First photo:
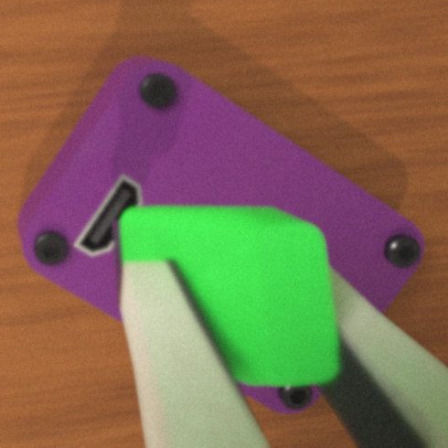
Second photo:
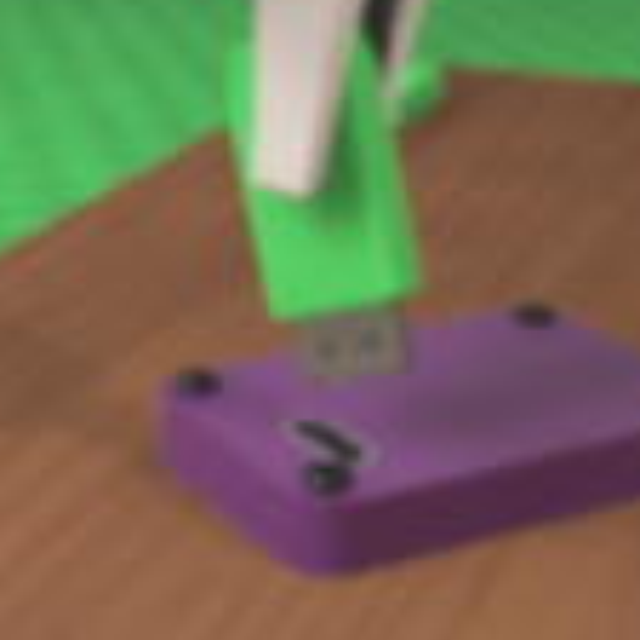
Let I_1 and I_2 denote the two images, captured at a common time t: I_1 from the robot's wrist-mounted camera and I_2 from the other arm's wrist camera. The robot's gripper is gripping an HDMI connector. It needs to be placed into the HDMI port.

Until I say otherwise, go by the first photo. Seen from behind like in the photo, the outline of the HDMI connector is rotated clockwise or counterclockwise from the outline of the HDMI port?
counterclockwise
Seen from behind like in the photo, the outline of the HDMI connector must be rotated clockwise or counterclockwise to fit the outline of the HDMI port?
clockwise
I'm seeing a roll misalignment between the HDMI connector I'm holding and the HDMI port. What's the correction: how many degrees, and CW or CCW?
33° CW
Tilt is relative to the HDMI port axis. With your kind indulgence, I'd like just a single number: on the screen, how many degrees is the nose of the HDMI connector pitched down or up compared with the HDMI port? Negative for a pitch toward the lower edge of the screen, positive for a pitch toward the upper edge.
-19°
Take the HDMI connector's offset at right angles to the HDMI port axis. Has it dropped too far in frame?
Yes
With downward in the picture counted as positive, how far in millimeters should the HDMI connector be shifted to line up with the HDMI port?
-4 mm
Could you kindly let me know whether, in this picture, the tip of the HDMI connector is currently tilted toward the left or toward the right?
The tip is tilted toward the left.
